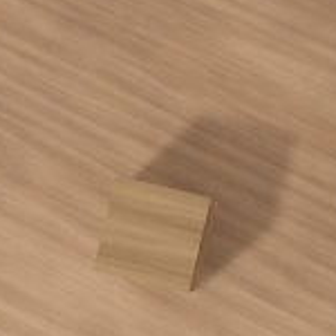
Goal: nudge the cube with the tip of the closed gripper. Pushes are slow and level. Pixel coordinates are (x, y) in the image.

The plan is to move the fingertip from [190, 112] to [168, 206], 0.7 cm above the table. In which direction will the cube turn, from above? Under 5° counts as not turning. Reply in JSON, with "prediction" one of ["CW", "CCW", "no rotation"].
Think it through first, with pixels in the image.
In the image, it goes mostly down.
The center of mass is at [157, 234].
The push's line passes through the center of mass.
Pushing down, through the center of mass, slides it with almost no turn.
Answer: {"prediction": "no rotation"}
